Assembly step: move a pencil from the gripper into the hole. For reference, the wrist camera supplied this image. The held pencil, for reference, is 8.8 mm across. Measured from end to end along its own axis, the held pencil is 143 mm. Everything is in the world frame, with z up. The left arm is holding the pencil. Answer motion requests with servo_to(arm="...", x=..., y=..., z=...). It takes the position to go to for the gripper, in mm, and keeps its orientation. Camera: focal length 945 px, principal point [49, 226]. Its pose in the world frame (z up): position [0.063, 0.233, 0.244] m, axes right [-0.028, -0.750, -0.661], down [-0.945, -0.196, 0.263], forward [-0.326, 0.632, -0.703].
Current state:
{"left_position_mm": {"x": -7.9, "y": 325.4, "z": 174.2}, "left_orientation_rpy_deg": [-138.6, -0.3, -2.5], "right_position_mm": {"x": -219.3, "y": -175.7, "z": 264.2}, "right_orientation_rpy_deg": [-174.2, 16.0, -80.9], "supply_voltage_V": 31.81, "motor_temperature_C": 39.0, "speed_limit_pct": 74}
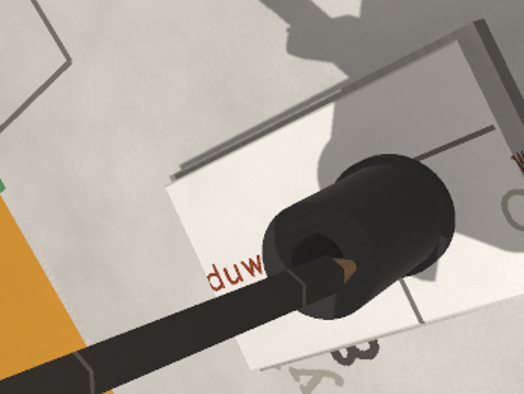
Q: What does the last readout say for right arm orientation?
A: [-174.2, 16.0, -80.9]
